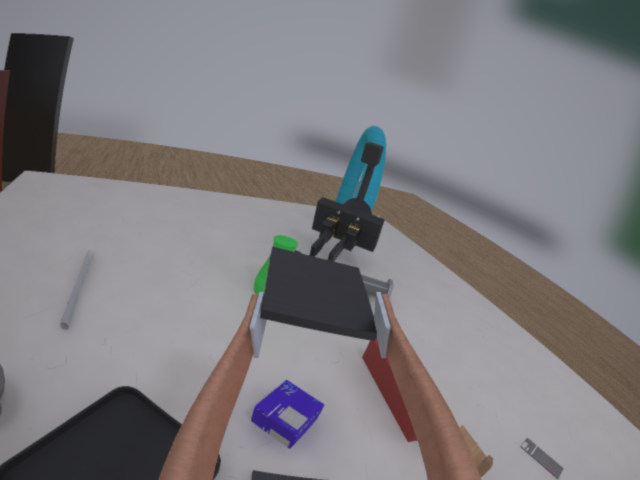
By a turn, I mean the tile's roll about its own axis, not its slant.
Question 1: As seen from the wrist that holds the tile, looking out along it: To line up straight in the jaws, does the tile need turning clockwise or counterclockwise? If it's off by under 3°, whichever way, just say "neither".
Counterclockwise
